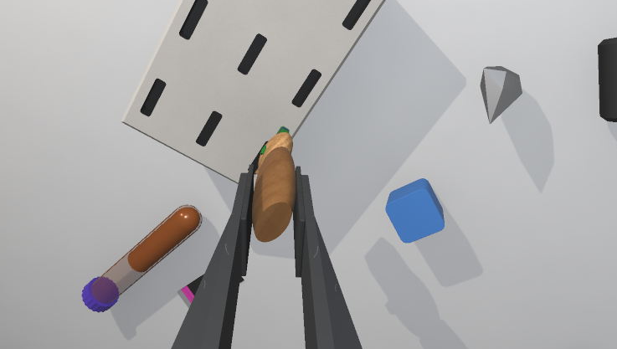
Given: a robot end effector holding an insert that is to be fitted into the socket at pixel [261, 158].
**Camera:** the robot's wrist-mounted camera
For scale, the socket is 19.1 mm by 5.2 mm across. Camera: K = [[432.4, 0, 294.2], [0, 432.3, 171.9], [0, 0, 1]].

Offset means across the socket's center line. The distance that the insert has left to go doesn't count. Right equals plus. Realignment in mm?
-6.4 mm
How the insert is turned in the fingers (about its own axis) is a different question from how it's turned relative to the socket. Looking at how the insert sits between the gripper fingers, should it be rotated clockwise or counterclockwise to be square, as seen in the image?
Counterclockwise
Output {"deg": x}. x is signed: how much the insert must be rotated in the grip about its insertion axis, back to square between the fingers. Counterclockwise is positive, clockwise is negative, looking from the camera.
{"deg": 29}
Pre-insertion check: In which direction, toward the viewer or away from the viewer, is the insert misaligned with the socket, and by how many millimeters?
Toward the viewer, 13.9 mm
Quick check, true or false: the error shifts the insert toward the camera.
True
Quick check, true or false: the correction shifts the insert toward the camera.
False
